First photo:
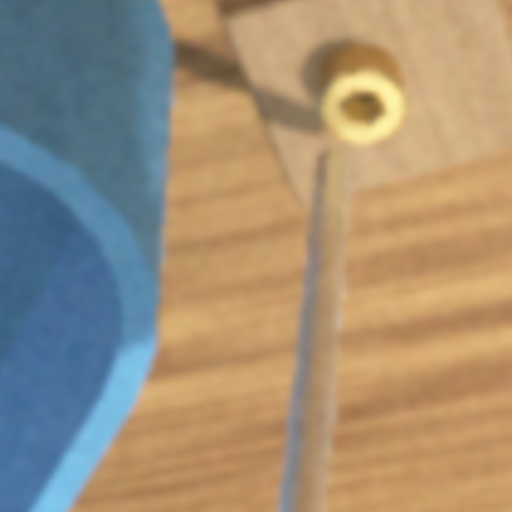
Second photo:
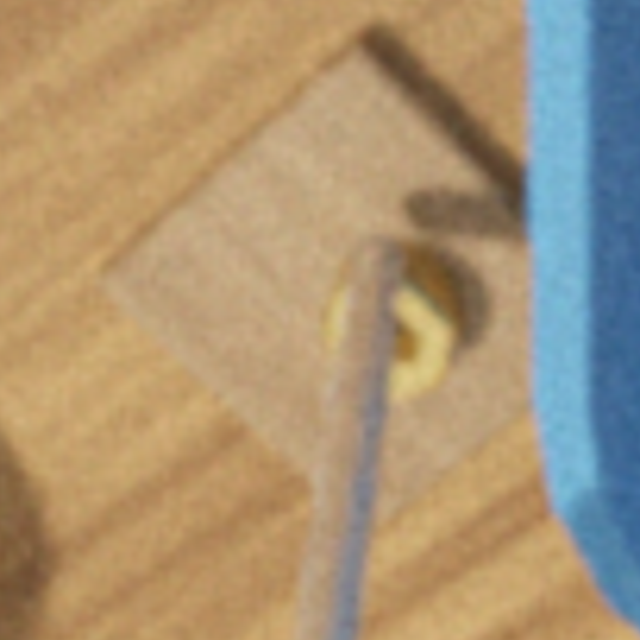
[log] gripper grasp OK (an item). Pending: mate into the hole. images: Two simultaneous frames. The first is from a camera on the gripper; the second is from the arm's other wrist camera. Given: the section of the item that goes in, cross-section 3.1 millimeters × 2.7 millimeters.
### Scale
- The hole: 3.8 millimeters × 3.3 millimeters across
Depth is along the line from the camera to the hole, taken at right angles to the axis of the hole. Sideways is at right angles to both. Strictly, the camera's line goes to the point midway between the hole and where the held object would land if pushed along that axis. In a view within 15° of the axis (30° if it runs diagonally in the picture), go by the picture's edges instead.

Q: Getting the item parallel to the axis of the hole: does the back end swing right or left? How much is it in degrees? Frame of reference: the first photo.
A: 4° right

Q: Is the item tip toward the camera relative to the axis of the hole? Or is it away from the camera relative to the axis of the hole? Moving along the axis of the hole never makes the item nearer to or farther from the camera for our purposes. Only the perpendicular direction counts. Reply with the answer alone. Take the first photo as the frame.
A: Away

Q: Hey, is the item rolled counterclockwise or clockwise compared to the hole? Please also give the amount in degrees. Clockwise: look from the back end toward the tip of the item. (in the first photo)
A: Hard to tell from this view: somewhere between 21° clockwise and 9° counterclockwise. I'd look again from closer, or from another side.

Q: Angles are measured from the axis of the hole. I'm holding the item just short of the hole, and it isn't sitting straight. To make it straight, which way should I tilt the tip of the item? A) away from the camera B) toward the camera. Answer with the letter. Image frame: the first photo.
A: B

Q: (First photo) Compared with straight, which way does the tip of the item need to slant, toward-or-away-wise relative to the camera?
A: Toward the camera
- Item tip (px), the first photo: (334, 159)
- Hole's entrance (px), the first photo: (362, 109)
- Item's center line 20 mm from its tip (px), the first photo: (323, 287)
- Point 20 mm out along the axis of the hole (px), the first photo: (374, 246)
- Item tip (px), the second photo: (378, 254)
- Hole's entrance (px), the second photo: (387, 341)
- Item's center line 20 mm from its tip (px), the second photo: (351, 458)
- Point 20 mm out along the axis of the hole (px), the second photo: (324, 538)
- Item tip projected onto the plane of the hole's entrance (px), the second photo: (379, 252)
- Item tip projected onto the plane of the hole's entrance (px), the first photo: (334, 157)
